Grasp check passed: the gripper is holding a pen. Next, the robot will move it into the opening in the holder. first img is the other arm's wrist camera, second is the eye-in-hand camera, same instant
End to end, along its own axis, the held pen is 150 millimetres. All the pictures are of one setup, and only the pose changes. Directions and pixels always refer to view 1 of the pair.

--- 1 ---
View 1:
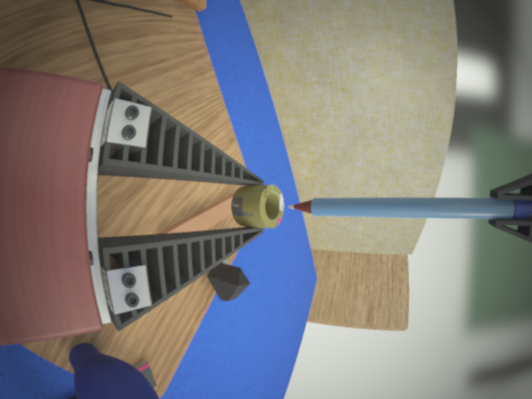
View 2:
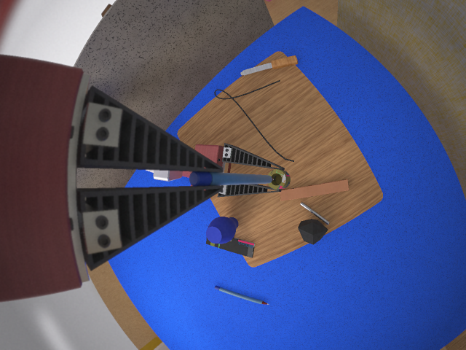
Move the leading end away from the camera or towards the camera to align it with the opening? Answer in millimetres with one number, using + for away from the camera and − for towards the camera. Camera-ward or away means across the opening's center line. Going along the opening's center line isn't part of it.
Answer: 0.0
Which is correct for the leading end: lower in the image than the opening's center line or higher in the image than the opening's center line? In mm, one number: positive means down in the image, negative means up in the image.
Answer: 0.0
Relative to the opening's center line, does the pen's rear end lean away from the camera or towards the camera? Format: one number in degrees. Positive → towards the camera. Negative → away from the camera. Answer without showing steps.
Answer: 0

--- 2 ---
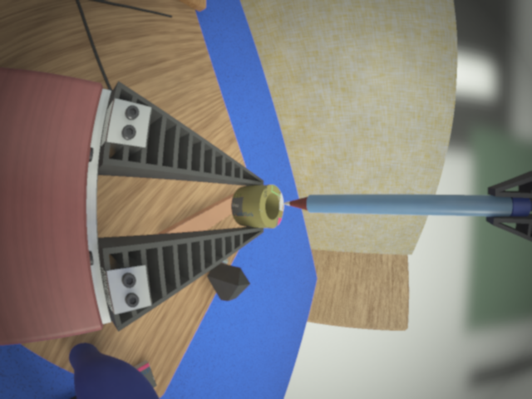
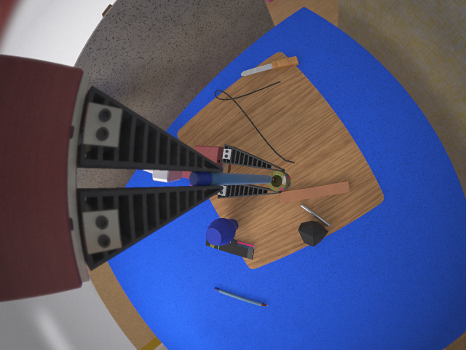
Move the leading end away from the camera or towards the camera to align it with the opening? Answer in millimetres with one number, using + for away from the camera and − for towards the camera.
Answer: 1.5
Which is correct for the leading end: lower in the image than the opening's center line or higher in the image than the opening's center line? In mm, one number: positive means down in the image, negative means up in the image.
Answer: -2.0
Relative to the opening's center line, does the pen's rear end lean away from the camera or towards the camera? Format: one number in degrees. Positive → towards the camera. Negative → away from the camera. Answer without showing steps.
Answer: 0

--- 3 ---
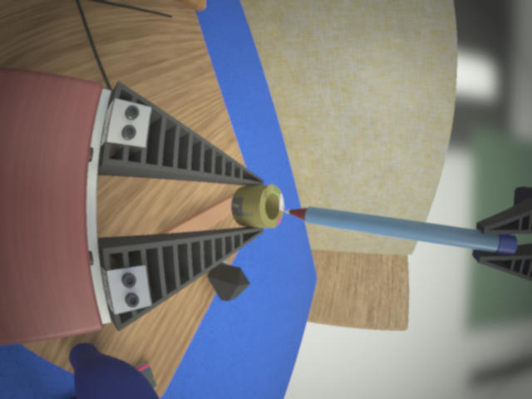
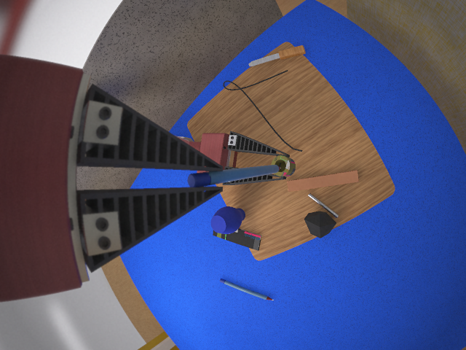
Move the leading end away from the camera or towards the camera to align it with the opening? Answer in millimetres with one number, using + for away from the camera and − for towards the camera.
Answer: -4.3
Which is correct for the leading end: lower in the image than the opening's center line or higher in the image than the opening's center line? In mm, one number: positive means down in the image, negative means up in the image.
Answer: 2.8
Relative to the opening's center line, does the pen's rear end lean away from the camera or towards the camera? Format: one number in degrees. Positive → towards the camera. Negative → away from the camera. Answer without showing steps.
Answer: -1

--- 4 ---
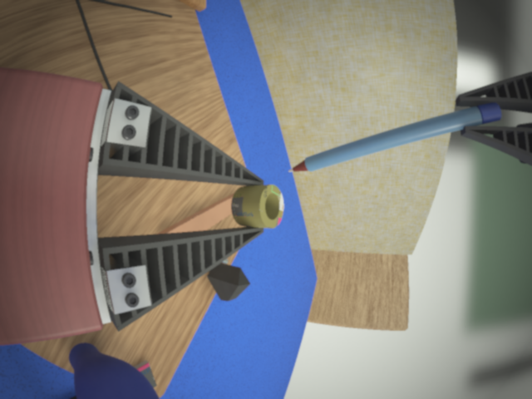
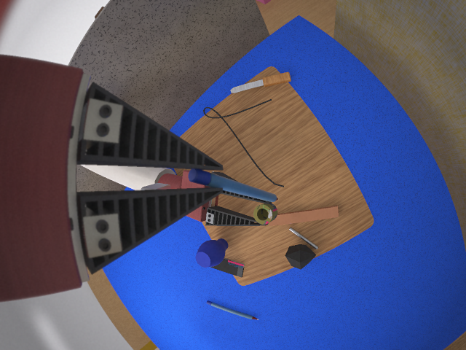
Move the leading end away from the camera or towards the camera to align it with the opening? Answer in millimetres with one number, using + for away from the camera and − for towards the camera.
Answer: -22.1
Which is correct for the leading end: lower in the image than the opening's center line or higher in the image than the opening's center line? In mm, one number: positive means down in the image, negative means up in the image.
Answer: -24.0
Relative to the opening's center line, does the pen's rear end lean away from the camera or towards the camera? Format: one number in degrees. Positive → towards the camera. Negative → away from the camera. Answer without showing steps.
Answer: 6
